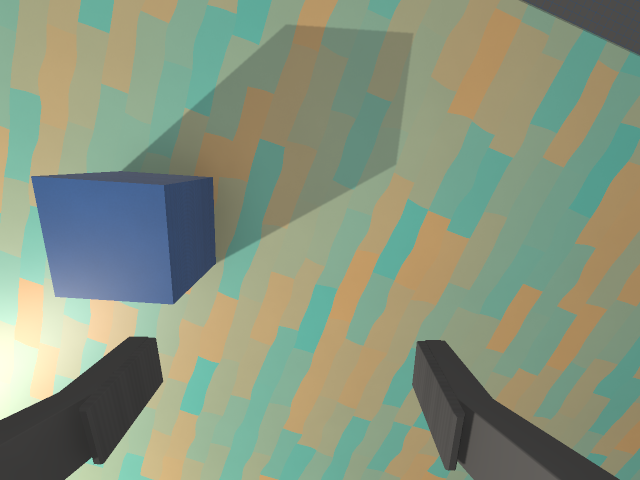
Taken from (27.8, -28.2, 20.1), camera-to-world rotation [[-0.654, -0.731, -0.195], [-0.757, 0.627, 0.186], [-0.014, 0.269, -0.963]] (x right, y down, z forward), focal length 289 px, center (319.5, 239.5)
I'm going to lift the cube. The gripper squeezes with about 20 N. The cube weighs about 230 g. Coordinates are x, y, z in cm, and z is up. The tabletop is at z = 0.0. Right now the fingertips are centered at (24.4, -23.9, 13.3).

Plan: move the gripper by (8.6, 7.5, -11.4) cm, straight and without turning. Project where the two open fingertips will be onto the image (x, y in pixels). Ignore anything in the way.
(80, 219) and (188, 220)

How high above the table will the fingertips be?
1.9 cm

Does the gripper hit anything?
Yes.
